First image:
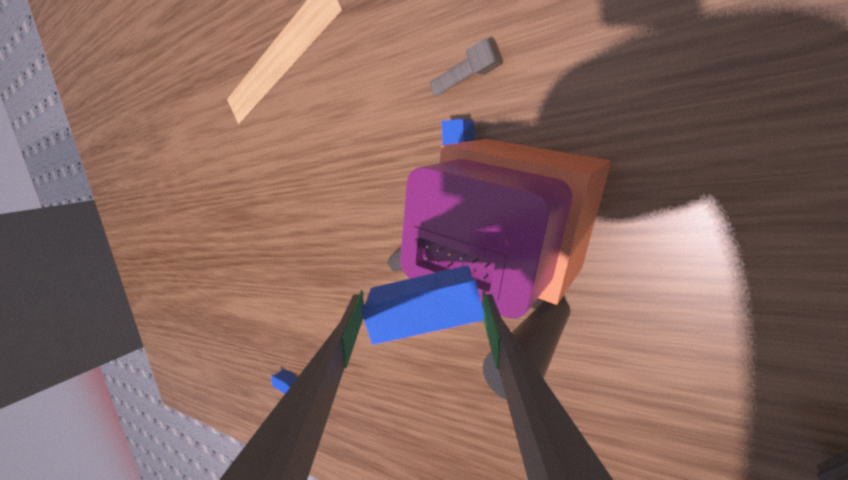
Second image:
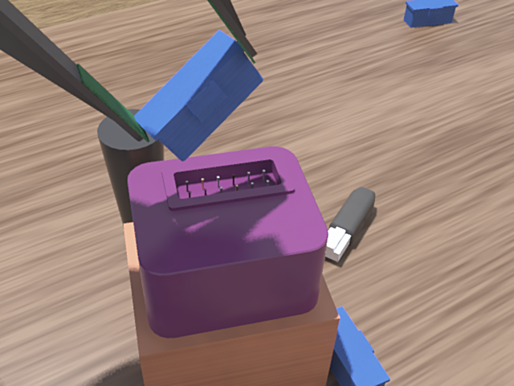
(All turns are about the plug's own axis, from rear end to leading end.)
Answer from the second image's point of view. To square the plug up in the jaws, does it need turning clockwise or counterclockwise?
Clockwise
